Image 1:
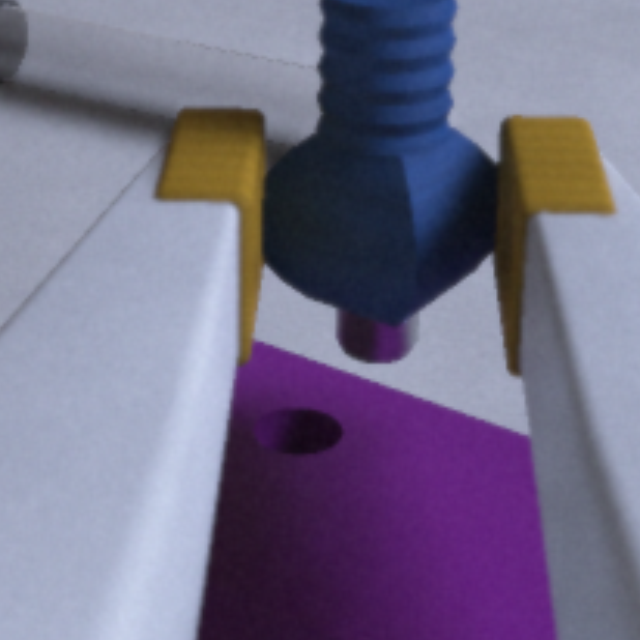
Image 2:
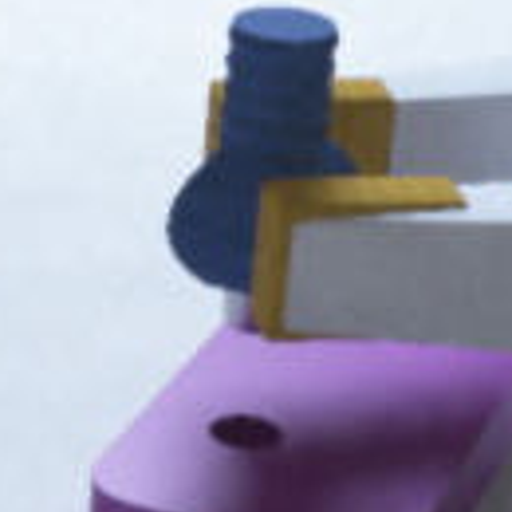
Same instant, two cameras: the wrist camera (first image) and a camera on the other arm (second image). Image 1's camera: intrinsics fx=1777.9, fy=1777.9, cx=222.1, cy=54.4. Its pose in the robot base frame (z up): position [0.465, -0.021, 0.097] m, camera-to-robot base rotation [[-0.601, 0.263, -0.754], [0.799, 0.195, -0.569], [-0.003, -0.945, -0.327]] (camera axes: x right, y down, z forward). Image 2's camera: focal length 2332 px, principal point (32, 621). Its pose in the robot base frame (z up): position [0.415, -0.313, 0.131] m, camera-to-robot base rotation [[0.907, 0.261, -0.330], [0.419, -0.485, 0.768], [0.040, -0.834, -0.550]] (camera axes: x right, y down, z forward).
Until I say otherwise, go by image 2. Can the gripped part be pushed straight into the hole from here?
No. Shift the gripped part 0.0070 m towards the camera. Then slide it straight in.
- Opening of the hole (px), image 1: (298, 430)
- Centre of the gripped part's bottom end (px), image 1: (375, 346)
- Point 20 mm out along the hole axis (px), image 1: (300, 229)
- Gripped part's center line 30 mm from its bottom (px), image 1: (387, 23)
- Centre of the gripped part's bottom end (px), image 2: (254, 322)
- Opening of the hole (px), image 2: (245, 431)
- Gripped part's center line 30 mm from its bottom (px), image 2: (281, 51)
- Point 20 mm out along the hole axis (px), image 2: (263, 260)
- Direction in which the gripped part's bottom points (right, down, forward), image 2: [-0.04, 0.84, 0.54]
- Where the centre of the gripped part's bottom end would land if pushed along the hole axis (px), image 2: (246, 401)
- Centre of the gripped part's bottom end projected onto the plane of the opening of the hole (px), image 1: (373, 442)
